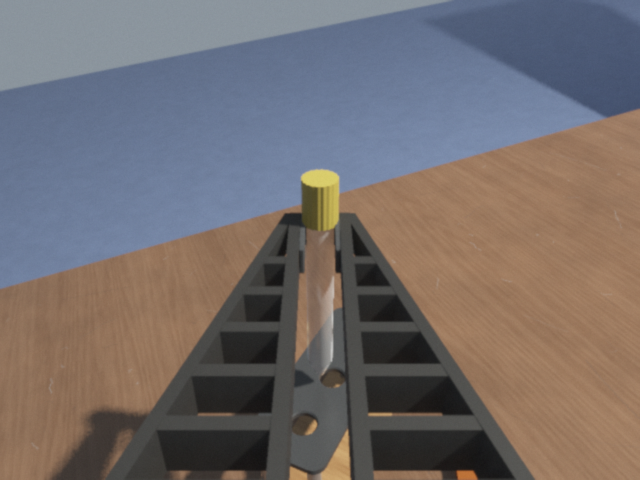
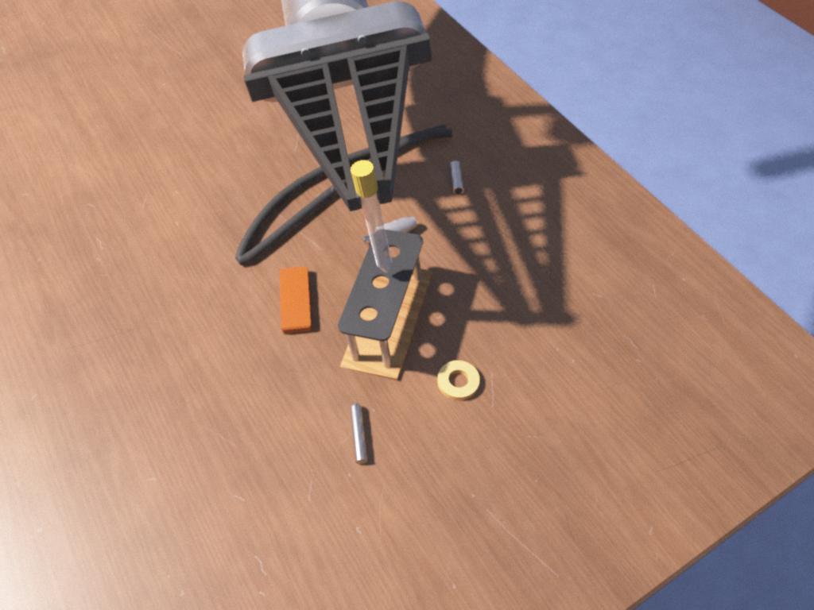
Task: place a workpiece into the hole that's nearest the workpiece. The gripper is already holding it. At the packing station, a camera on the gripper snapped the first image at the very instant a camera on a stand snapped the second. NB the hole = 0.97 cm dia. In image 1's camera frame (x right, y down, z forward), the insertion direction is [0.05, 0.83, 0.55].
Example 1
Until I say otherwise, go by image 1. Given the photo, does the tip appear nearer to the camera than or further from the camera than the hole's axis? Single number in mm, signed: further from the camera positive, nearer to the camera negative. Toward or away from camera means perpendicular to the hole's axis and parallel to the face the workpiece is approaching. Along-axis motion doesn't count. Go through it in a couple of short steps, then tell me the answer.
Image 1: tip at [320, 373], hole at [332, 377]
Image 2: tip at [386, 271], hole at [380, 280]
Let g be the gap along the axis, d the offset away from image 1's camera, and s the offset to the right in image 1
s ≈ -4.5 mm
In image 1 it looks 1.4 mm out along the axis: 0.68 g + 0.73 d + 0.01 s = 1.4
In image 2 it looks 4.9 mm out along the axis: 0.62 g - 0.78 d - 0.06 s = 4.9
Solving: g = 4.6 mm, d = -2.3 mm
So: -2.3
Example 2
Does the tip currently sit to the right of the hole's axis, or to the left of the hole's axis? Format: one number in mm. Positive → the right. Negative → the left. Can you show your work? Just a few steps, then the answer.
Tip at [320, 373], hole at [332, 377]
Gap along the axis ≈ 4.7 mm
Pushed straight in, it lands at [320, 382]
Its miss has a component of 11.9 px to the left
Scale that way ≈ 2.64 px/mm
Offset = 11.9 / 2.64 = 4.5 mm
So: -4.5
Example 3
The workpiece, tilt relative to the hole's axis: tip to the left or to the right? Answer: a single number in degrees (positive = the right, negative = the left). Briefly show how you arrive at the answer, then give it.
Tip at [320, 373]
50 mm back along its center line: [320, 265]
If it were straight, that would be at [312, 265]
The difference has a component of 7.3 px to the right
At about 3.09 px/mm, that's 7.3 / 3.09 = 2.4 mm
Its back end leans asin(2.4 / 50) = 3° that way, so its tip points to the left
So: -3
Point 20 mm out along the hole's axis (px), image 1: [330, 338]
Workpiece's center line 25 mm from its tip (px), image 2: [379, 243]
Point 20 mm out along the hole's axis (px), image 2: [376, 258]
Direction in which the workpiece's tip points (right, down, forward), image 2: [0.12, 0.58, 0.81]
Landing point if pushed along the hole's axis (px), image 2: [387, 276]
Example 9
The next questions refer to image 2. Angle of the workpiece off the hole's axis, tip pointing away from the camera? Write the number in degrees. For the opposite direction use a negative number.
0
